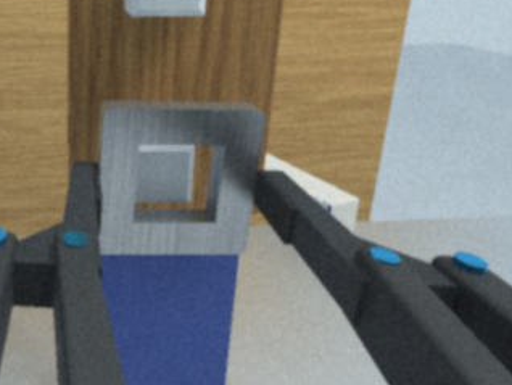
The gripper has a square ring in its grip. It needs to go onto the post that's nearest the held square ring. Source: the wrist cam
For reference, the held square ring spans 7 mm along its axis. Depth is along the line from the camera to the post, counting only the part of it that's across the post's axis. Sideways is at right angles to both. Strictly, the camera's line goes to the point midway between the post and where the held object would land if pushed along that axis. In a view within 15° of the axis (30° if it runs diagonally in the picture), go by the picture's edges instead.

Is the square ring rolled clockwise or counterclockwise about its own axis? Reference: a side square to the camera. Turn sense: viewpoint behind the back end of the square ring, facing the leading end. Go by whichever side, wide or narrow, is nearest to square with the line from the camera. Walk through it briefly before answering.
Across its leading end, its midline runs from [95, 172] to [243, 173]
Square to the camera, that would run from [107, 212] to [234, 132]
So it's rolled about 36° clockwise
Answer: clockwise
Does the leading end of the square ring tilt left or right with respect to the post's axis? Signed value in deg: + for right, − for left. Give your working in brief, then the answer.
Leading end at [170, 173]
10 mm back along its center line: [181, 189]
If it were straight, that would be at [178, 190]
The difference has a component of 3.4 px right
At about 3.87 px/mm, that's 3.4 / 3.87 = 0.9 mm
Its back end leans asin(0.9 / 10) = 5° that way, so its leading end points left
Answer: -5
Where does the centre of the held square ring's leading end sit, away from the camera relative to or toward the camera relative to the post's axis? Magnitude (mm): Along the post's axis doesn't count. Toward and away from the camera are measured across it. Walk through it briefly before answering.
Leading end at [170, 173], post at [161, 175]
Gap along the axis ≈ 2.4 mm
Pushed straight on, it lands at [168, 169]
Its miss has a component of 3.7 px toward the camera
Scale that way ≈ 3.16 px/mm
Offset = 3.7 / 3.16 = 1.2 mm
Answer: toward, 1.2 mm
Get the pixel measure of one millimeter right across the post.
3.5
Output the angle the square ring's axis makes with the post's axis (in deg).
5°
